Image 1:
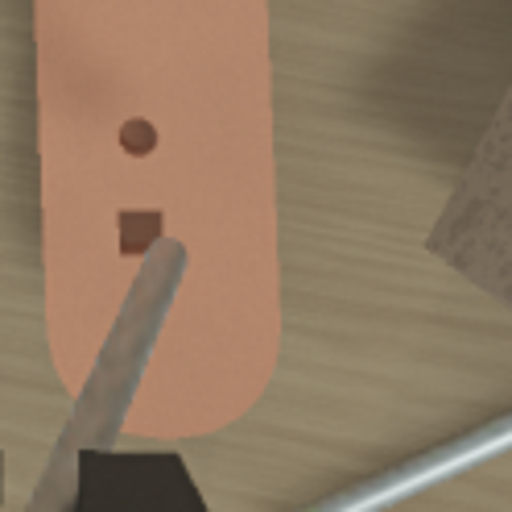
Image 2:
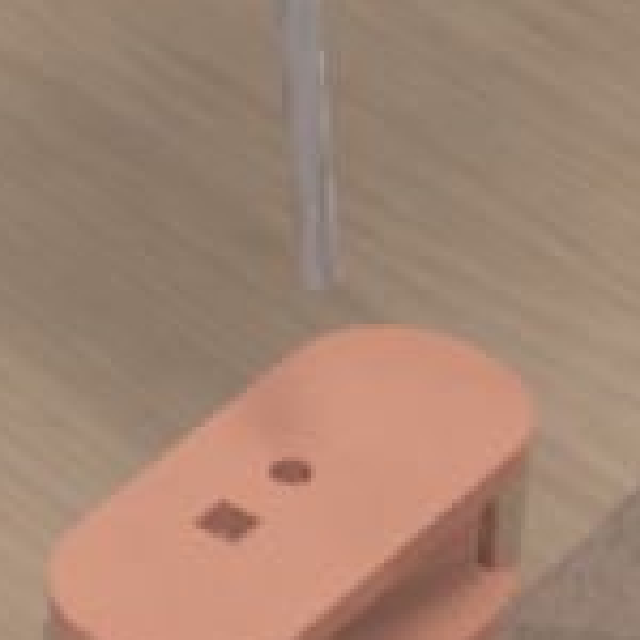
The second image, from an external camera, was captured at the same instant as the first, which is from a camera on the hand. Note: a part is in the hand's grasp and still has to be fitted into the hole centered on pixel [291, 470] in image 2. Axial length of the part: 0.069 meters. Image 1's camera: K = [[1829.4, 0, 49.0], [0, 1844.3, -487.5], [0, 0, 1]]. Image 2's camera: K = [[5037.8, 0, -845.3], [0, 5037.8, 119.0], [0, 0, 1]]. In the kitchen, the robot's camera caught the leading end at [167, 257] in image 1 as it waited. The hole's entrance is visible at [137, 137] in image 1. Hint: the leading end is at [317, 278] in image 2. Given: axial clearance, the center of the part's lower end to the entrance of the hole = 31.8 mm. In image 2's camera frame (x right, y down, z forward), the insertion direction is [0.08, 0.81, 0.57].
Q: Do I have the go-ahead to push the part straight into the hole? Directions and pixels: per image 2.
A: No. Tilt the part's tail end 7 degrees right and 5 degrees towards the camera, pivoting on its leading end. Shift the part 2 mm left and 5 mm away from the camera. Then guide it straight in.
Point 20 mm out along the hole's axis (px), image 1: [132, 190]
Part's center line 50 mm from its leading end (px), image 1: [73, 470]
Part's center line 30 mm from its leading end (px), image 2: [300, 42]
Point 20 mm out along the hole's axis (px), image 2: [300, 333]
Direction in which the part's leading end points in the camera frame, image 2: [0.17, 0.87, 0.47]
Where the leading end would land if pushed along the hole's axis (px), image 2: [303, 500]
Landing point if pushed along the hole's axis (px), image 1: [171, 164]
